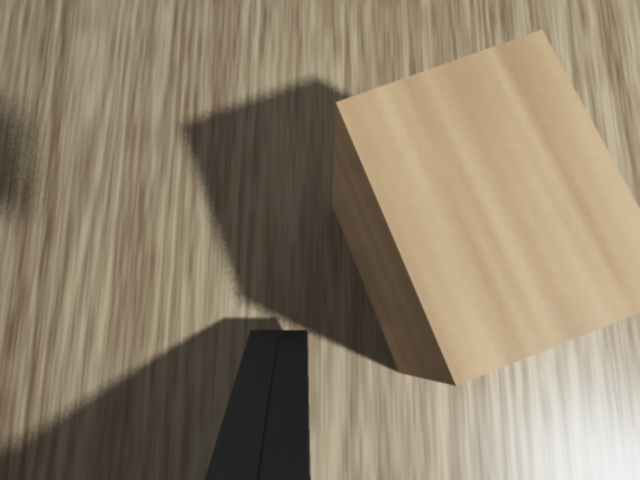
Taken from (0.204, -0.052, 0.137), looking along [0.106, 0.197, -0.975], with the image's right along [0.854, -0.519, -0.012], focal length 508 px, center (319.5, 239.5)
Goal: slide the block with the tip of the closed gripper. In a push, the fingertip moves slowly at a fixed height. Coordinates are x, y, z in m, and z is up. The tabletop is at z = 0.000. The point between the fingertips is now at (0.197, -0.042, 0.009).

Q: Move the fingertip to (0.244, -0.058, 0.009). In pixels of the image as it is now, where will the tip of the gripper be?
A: (474, 290)

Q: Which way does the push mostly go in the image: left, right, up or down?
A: right

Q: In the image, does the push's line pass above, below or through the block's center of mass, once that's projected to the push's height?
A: Below it

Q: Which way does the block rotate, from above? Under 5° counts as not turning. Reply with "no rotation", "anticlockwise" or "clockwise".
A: anticlockwise

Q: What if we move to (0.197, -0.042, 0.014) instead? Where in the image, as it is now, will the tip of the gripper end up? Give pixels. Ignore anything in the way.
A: (278, 336)
